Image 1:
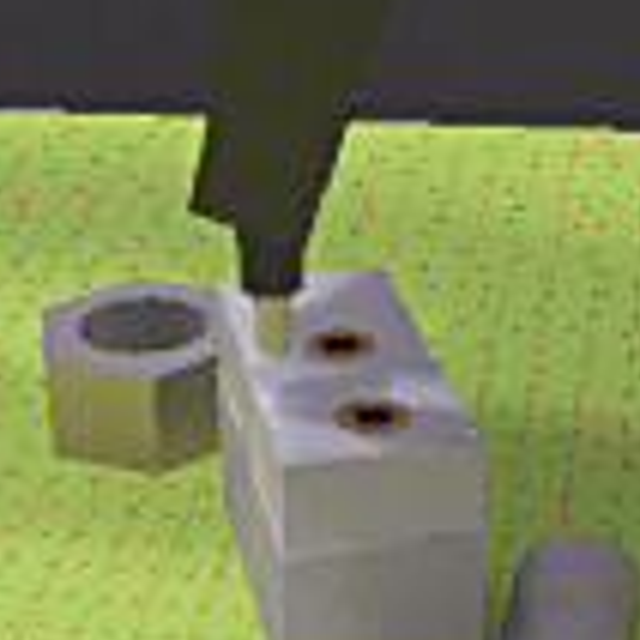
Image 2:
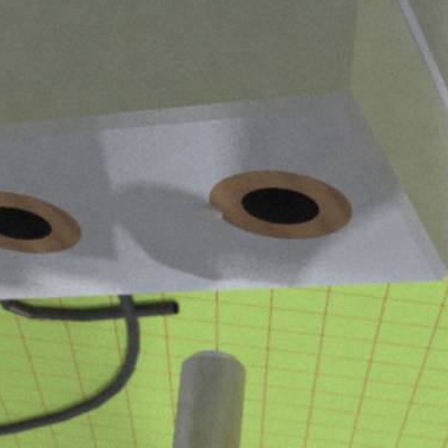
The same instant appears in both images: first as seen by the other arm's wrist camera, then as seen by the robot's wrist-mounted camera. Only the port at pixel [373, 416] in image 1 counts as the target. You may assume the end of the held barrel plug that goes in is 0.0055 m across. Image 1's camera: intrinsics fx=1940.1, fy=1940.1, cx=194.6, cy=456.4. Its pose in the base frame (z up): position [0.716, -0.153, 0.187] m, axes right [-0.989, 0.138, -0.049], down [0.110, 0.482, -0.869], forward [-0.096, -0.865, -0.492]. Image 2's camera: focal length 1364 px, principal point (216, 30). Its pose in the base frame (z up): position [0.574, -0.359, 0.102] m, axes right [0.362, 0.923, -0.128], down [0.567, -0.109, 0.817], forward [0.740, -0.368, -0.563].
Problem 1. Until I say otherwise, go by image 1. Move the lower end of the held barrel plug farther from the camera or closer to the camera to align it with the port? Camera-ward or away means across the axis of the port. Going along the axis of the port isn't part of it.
closer
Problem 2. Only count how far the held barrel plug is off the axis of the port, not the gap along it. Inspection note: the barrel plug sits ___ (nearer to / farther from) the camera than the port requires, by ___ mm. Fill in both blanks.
Farther from, 6.9 mm
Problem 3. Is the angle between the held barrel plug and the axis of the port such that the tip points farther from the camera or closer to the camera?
farther
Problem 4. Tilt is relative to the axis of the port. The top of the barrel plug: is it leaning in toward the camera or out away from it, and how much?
In toward the camera, 2 degrees
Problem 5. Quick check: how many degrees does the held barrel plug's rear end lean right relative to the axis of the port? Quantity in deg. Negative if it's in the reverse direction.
-1
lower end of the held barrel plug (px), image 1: (276, 352)
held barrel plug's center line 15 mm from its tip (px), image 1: (271, 259)
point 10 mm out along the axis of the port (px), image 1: (372, 354)
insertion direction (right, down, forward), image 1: [0.05, 0.87, 0.49]
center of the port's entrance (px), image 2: (280, 206)
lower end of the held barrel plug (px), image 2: (214, 358)
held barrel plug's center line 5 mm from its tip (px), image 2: (209, 417)
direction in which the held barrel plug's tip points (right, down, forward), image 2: [0.09, -0.83, 0.55]
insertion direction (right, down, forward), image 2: [0.13, -0.82, 0.56]
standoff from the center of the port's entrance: 7.2 mm
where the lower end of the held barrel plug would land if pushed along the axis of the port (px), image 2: (225, 279)
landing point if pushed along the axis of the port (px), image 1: (277, 395)
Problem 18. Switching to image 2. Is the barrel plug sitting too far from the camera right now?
Yes
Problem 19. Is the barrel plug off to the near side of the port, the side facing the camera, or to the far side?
far
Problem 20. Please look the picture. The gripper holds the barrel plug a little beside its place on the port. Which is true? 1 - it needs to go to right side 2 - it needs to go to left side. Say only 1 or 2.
1
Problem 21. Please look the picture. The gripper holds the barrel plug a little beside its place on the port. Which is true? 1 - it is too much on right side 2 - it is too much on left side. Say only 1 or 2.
2
